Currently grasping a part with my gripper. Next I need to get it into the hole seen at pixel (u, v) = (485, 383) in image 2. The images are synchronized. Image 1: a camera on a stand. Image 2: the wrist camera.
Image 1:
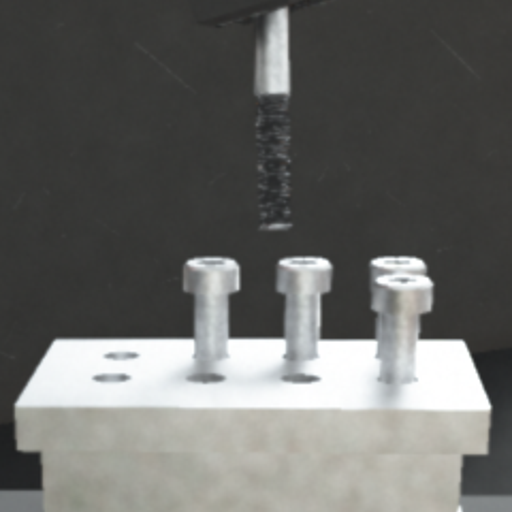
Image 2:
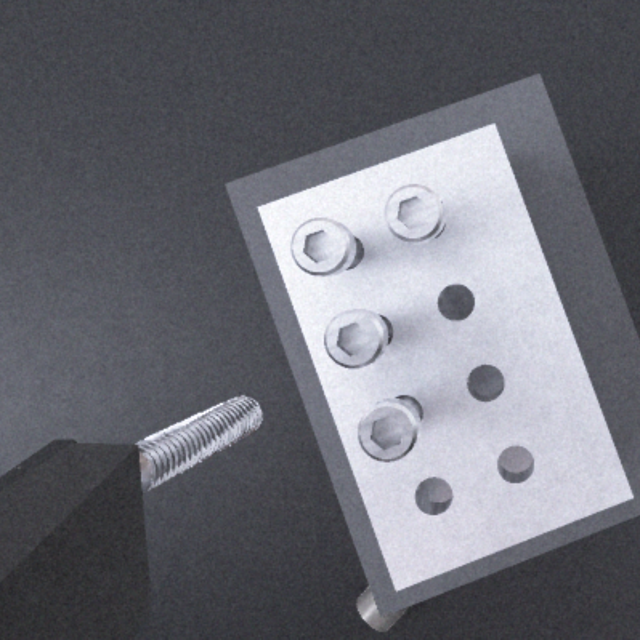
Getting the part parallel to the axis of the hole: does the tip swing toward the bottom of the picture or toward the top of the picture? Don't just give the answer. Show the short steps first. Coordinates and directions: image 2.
Tip at (245, 414)
10 mm back along its center line: (200, 436)
If it were straight, that would be at (215, 428)
The difference has a component of 9.1 px toward the bottom of the picture
At about 7.47 px/mm, that's 9.1 / 7.47 = 1.2 mm
Its back end leans asin(1.2 / 10) = 7° that way, so its tip points toward the top of the picture
So: down
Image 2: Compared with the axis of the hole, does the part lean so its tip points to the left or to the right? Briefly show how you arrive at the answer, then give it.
Tip at (245, 414)
10 mm back along its center line: (200, 436)
If it were straight, that would be at (215, 428)
The difference has a component of 15.7 px to the left
At about 7.57 px/mm, that's 15.7 / 7.57 = 2.1 mm
Its back end leans asin(2.1 / 10) = 12° that way, so its tip points to the right
So: right
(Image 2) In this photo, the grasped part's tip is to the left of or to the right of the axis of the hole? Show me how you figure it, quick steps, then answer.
Tip at (245, 414), hole at (485, 383)
Gap along the axis ≈ 18.3 mm
Pushed straight in, it lands at (286, 395)
Its miss has a component of 198.8 px to the left
Scale that way ≈ 5.69 px/mm
Offset = 198.8 / 5.69 = 34.9 mm
So: left
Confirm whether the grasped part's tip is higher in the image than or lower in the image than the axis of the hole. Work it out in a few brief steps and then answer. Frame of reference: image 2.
Tip at (245, 414), hole at (485, 383)
Gap along the axis ≈ 18.3 mm
Pushed straight in, it lands at (286, 395)
Its miss has a component of 10.8 px toward the bottom of the picture
Scale that way ≈ 5.67 px/mm
Offset = 10.8 / 5.67 = 1.9 mm
So: lower
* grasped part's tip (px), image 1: (275, 228)
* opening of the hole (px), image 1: (206, 378)
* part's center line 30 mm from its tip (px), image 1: (271, 48)
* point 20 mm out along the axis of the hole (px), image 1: (206, 252)
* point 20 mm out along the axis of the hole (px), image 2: (479, 401)
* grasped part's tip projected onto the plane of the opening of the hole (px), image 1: (273, 332)
